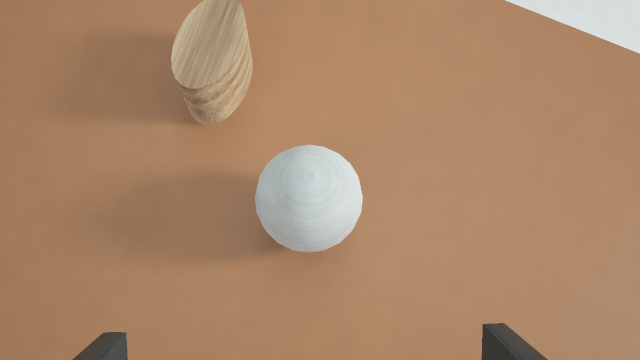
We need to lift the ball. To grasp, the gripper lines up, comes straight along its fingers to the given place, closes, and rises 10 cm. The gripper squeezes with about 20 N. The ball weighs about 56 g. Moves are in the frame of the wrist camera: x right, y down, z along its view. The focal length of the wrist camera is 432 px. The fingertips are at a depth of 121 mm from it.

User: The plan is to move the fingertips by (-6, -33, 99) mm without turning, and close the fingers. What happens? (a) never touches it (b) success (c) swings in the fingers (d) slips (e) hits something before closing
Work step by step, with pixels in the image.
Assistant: Open fingertips: (203, 210) and (397, 207)
Their height above the table: 33 mm
Way in: clear.
The fingers overlap it by 19 mm from their tips.
Width at the pads: 53 mm
Once gripped, the pads press on it about 15° from head-on.
Weight: about 56 g
Center of mass: (309, 198)
The pads can hold that.
Answer: b

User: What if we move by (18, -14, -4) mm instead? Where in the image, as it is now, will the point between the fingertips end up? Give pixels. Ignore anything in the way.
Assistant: (372, 303)

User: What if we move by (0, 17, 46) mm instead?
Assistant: (310, 347)

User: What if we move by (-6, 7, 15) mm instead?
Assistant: (289, 354)

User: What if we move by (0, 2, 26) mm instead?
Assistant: (309, 324)

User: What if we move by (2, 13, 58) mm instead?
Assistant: (316, 326)

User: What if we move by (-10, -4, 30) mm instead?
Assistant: (281, 305)

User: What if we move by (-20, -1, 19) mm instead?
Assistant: (247, 324)
